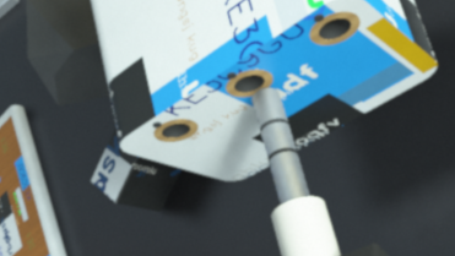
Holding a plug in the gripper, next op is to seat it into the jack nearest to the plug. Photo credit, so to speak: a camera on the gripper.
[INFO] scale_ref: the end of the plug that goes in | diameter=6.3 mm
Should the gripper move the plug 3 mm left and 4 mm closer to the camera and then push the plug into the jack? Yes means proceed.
No. Swing the plug's rear end 4.7 degrees farther from the camera, pivoting on its tip. Then make that move, and guide it straight in.
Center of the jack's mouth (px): (249, 83)
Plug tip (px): (264, 93)
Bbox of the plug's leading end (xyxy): [255, 87, 274, 99]
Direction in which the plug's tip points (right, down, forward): [-0.25, -0.90, 0.37]
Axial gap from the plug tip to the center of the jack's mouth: 1 mm
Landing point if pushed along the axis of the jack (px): (263, 89)
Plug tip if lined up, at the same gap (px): (250, 87)
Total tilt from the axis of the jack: 4.7 degrees
